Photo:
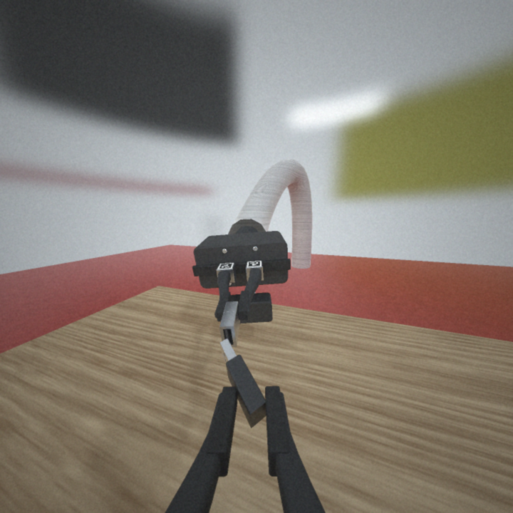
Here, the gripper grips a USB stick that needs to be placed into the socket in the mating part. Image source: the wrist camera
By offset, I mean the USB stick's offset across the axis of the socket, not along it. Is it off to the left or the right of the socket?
left

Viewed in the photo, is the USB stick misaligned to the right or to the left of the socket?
Left

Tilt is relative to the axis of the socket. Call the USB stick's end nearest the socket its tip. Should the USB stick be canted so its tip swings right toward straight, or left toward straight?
Right
